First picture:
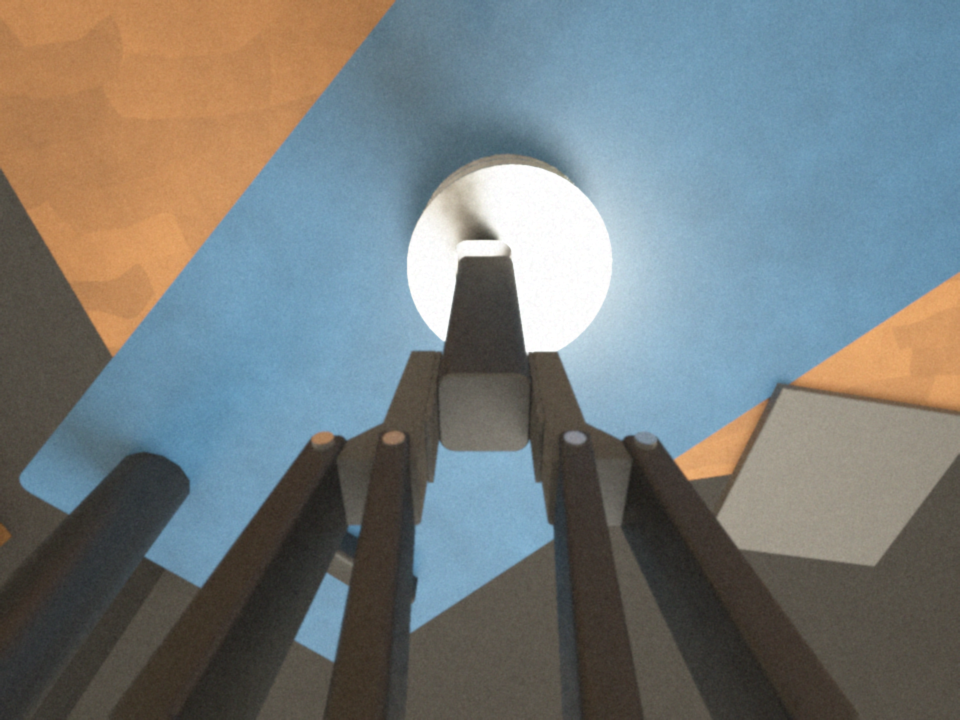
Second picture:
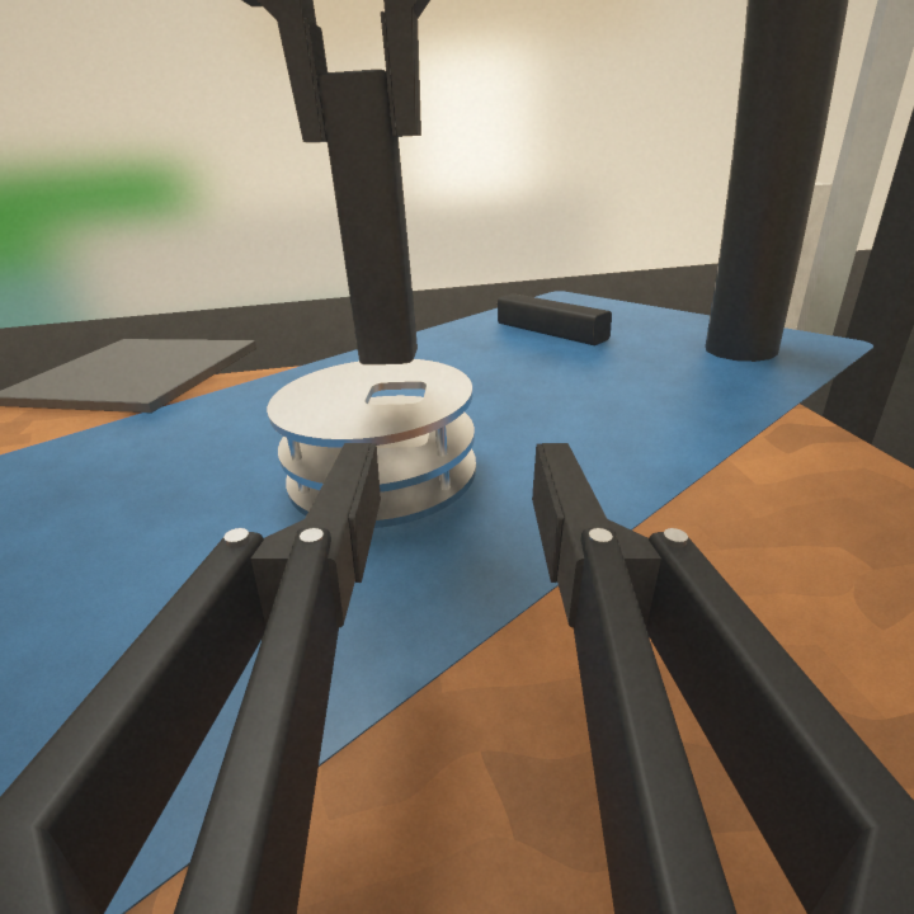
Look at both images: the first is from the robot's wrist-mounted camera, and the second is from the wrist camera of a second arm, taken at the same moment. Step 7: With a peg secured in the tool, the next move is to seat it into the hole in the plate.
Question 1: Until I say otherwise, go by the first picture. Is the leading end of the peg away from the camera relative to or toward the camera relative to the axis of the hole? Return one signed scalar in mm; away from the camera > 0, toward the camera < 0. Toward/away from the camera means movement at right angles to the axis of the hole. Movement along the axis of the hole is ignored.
0
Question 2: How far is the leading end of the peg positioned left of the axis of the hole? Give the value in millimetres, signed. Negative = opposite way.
-1
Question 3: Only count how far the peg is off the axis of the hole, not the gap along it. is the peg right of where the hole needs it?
yes
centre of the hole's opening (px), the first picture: (483, 269)
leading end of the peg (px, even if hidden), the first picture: (485, 282)
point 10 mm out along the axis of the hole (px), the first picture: (483, 276)
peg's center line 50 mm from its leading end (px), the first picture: (485, 326)
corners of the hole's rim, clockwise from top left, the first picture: (453, 241), (512, 241), (511, 297), (455, 297)
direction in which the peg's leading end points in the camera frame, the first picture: [0.01, -0.47, 0.88]
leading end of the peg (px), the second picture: (389, 355)
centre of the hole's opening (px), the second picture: (396, 392)
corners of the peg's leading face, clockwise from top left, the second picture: (369, 348), (417, 347), (411, 363), (359, 365)
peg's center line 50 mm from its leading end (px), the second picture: (376, 243)
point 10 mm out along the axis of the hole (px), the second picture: (394, 373)
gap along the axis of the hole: 19 mm
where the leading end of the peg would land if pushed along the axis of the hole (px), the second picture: (394, 392)
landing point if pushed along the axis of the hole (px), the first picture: (485, 269)
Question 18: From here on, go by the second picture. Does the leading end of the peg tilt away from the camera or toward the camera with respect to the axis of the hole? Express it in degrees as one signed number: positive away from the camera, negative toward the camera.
0
